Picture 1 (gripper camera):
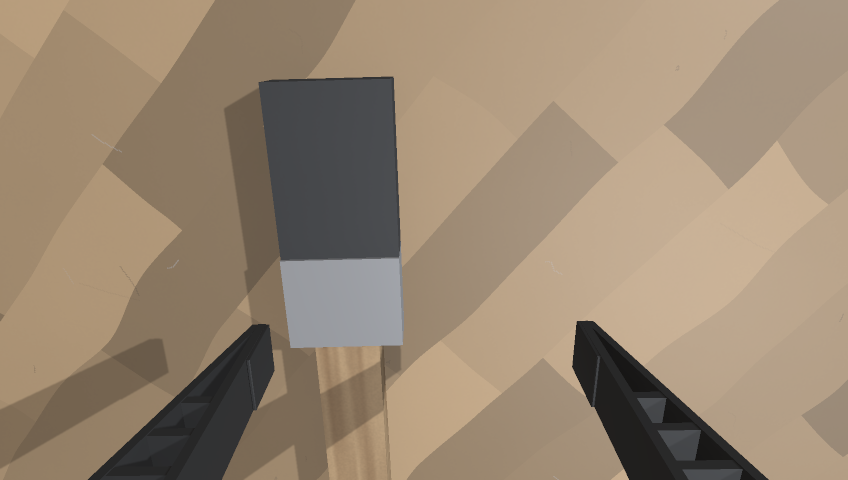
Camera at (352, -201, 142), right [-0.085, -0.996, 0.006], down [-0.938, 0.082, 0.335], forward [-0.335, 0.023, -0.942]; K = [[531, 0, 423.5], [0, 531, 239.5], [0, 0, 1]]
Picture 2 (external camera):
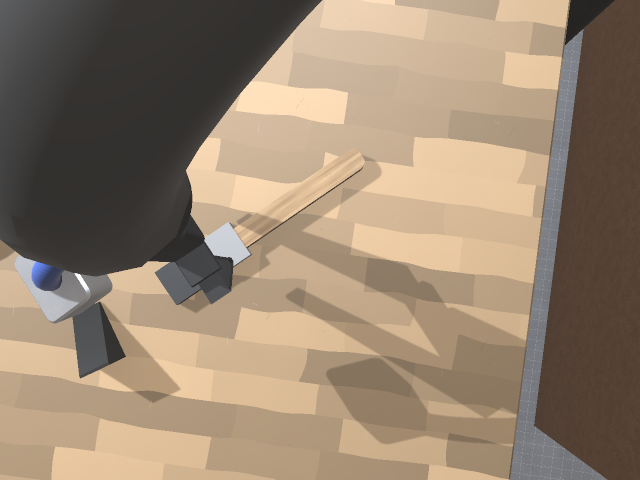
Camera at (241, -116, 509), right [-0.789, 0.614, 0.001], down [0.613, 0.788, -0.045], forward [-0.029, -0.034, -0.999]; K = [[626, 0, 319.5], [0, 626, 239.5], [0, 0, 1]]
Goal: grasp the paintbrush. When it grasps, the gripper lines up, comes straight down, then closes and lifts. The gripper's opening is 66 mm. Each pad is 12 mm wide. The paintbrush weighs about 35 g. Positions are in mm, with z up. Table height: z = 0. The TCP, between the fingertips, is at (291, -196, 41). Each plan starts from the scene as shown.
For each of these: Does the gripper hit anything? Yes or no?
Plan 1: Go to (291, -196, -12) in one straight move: Yes
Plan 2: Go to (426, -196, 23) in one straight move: Yes
